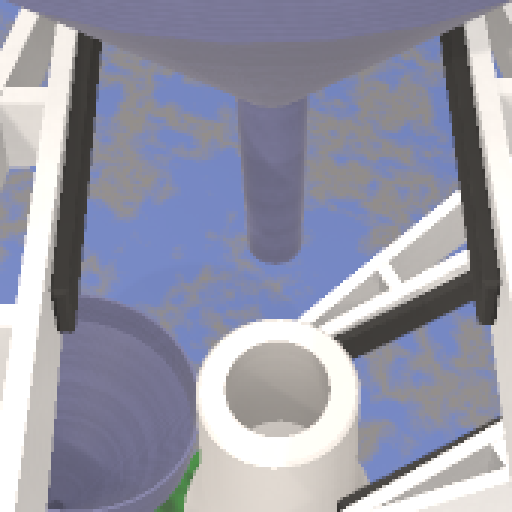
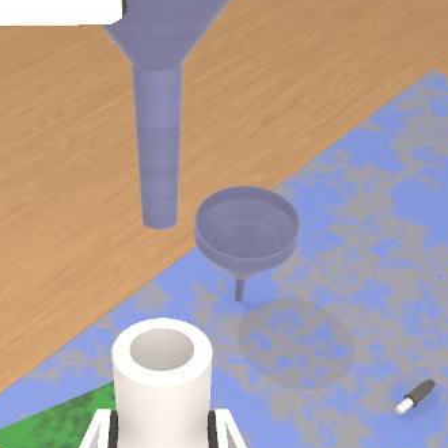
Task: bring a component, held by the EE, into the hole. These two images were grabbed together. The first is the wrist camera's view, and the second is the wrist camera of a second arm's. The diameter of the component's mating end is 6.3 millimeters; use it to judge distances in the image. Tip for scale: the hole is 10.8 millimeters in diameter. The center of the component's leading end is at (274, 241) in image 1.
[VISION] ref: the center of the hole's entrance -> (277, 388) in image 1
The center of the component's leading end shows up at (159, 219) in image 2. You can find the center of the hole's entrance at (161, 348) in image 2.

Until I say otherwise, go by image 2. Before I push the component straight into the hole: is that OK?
Yes. It's lined up and straight, so guide it straight in.
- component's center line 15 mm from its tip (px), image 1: (272, 135)
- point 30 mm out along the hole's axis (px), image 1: (274, 204)
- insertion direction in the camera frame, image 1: [0.01, 0.77, 0.64]
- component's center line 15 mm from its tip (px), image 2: (158, 118)
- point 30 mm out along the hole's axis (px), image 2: (159, 185)
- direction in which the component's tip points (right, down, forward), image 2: [0.01, 0.73, 0.68]
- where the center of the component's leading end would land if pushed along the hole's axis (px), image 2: (161, 348)
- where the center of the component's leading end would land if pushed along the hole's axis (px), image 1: (277, 388)
